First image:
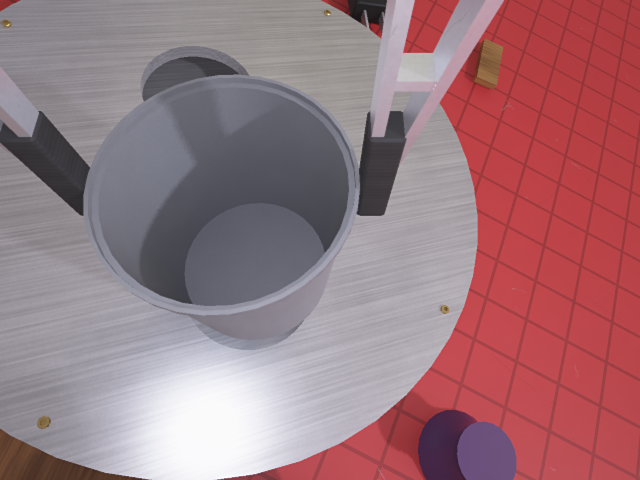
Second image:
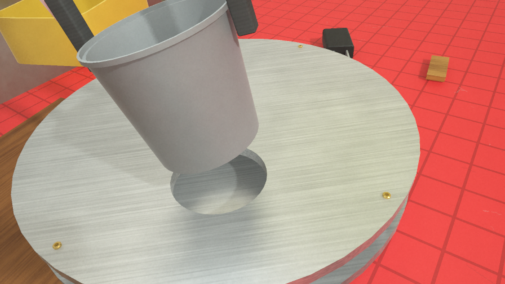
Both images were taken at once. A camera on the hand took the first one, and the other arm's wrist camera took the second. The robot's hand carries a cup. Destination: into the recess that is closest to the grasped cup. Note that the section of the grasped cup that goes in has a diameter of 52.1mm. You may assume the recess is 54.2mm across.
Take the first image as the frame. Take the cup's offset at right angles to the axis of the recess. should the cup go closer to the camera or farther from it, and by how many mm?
farther from the camera, 3 mm
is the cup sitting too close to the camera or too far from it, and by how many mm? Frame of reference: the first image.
too close to the camera, 3 mm
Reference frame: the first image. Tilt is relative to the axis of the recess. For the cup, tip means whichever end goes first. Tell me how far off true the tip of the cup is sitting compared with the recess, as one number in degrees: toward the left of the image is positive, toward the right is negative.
-12.7°
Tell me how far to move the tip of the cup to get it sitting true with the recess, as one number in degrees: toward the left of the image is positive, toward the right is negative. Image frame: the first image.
12.7°
